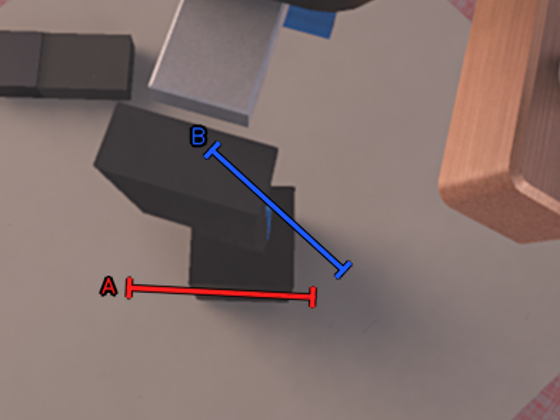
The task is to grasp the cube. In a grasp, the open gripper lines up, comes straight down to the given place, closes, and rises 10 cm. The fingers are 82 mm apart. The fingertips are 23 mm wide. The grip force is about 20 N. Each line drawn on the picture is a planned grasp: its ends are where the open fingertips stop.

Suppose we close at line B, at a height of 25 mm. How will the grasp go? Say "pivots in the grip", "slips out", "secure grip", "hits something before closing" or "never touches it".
slips out
